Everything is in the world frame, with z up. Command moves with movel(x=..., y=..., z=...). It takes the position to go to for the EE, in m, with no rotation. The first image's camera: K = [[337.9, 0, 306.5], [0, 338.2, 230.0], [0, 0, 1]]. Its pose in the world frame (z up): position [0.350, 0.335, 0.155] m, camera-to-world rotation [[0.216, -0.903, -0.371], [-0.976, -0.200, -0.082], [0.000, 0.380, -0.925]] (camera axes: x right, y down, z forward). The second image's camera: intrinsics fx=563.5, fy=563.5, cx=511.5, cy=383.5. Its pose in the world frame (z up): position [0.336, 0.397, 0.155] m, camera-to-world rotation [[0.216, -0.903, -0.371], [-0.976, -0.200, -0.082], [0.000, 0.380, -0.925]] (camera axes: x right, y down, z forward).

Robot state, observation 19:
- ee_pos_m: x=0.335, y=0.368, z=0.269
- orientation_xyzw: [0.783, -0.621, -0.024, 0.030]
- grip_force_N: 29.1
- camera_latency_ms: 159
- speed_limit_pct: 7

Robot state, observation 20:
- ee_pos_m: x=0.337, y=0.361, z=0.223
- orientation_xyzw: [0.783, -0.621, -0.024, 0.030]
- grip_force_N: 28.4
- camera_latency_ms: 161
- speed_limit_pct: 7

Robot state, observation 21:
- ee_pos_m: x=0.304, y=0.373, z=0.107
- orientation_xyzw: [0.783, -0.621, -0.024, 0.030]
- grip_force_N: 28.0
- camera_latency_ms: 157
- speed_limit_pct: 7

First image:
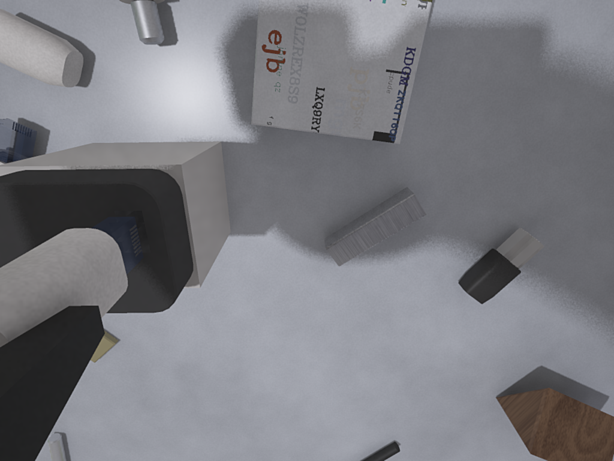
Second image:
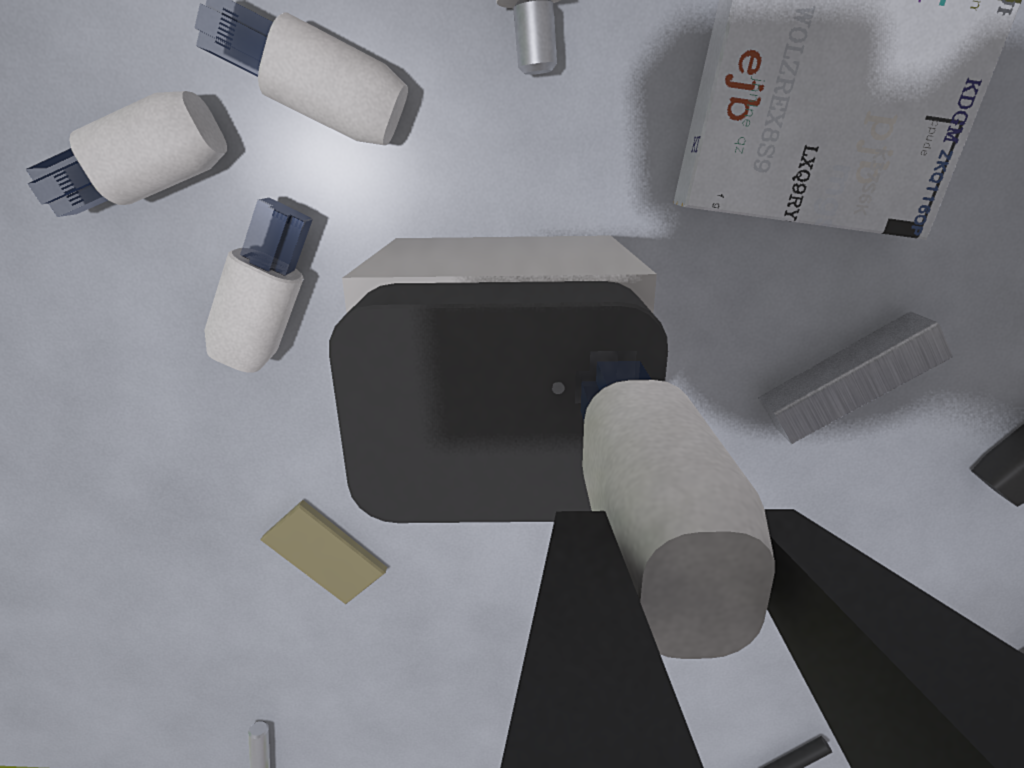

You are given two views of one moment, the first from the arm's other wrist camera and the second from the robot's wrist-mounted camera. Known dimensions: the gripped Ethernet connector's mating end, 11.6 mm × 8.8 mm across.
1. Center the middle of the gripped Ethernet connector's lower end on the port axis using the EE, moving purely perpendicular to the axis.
movel(x=0.304, y=0.373, z=0.107)
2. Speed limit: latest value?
7%
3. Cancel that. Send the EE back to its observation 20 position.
movel(x=0.337, y=0.361, z=0.223)
